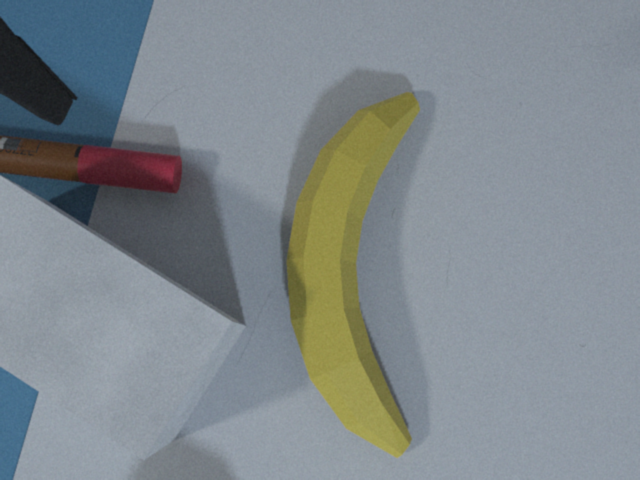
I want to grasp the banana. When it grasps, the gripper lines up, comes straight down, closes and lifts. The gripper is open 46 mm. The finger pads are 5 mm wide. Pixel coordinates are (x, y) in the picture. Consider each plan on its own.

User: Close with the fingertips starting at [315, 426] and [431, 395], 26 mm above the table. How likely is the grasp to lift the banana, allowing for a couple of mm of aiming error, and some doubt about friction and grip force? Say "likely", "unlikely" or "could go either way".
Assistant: unlikely

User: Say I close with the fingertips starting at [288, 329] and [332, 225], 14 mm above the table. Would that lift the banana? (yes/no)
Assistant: no

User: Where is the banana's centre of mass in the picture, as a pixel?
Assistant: [342, 263]
